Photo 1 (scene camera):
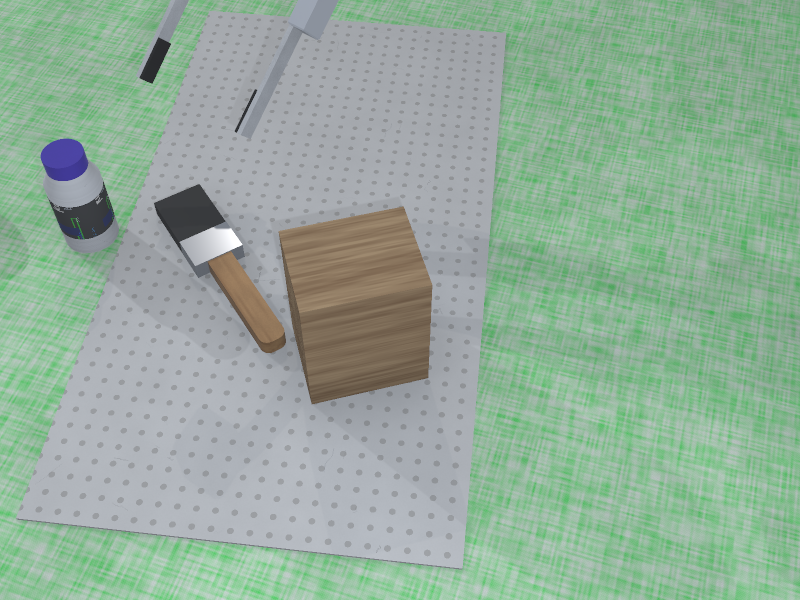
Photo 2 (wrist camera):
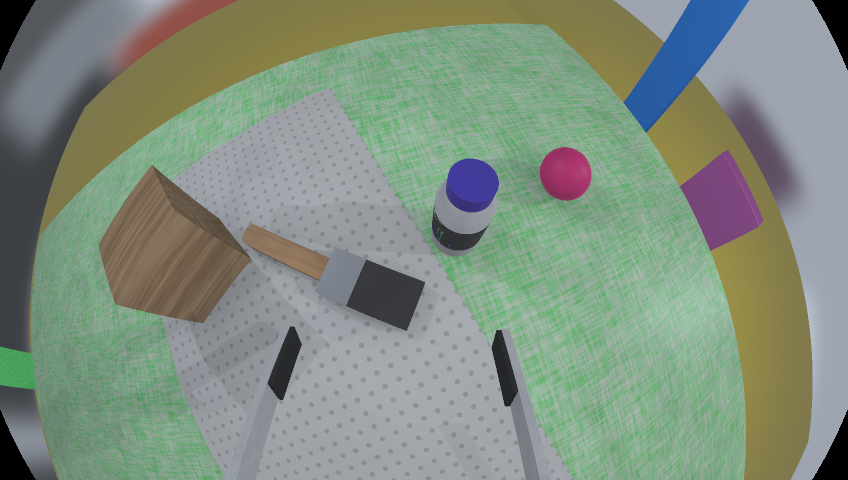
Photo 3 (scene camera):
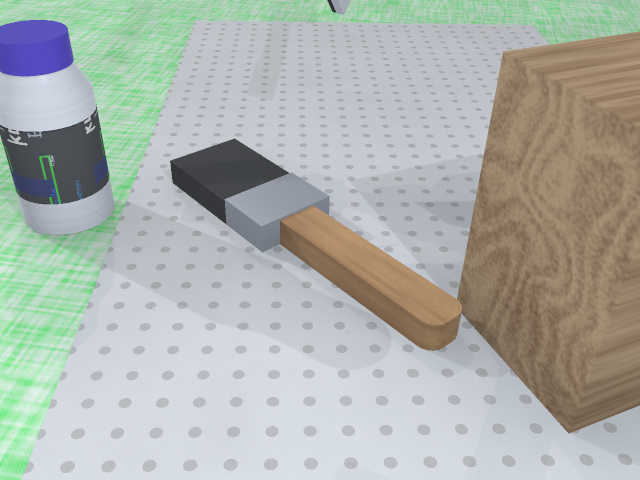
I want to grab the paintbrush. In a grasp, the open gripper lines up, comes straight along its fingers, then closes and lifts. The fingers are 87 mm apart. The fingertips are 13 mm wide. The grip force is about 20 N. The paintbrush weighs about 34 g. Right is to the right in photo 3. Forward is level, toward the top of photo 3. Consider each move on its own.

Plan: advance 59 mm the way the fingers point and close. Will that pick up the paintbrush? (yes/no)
no

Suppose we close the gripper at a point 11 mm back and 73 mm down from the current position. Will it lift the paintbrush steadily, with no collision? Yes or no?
No

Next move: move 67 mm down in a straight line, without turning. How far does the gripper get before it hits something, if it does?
All the way

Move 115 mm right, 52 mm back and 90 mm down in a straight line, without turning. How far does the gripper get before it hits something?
About 136 mm

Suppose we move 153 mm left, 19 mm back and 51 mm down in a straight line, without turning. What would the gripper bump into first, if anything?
The bottle
